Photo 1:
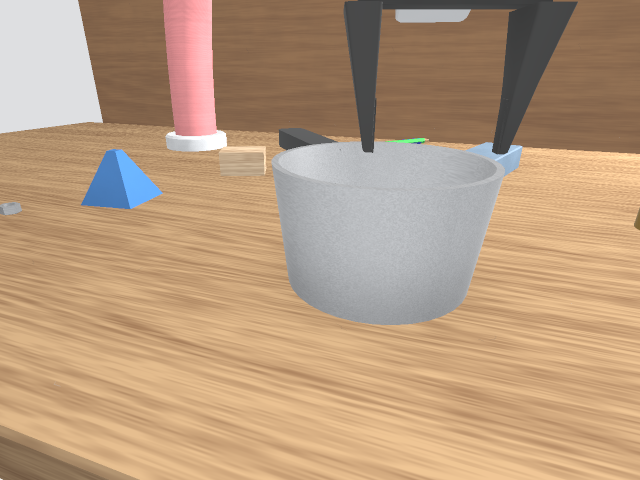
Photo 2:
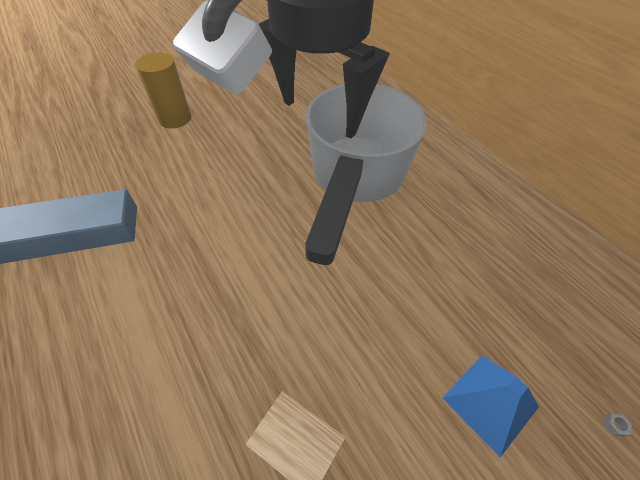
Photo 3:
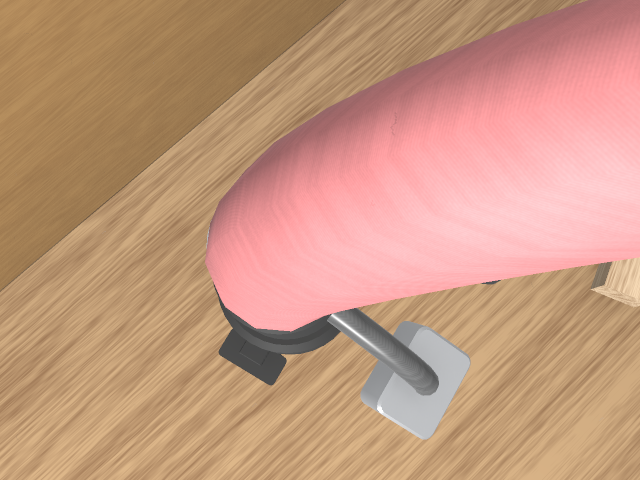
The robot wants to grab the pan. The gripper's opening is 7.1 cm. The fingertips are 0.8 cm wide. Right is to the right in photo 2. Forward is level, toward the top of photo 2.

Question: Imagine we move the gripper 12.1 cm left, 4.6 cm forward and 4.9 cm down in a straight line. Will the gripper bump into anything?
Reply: Yes.
